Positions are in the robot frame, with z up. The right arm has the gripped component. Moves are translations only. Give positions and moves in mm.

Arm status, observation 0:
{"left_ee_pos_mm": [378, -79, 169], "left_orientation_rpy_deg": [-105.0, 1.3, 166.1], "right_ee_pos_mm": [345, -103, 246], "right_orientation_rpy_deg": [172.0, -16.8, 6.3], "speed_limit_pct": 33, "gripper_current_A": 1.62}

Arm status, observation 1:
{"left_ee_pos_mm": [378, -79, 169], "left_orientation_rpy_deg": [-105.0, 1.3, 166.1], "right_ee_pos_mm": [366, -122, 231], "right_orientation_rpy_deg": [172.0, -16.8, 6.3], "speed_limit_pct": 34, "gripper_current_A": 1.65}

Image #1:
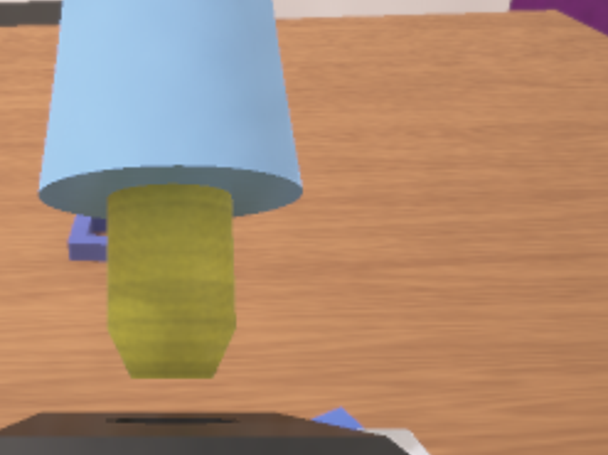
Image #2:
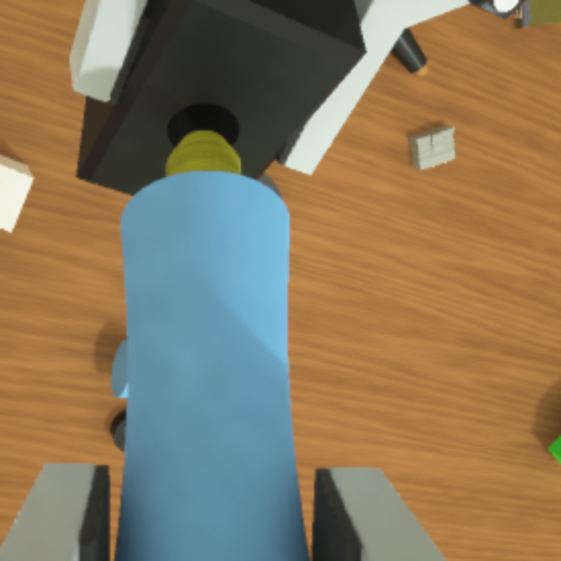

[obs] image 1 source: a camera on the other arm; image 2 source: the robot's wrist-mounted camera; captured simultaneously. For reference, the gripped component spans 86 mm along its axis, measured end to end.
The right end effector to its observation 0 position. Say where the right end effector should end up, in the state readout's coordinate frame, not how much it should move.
[345, -103, 246]
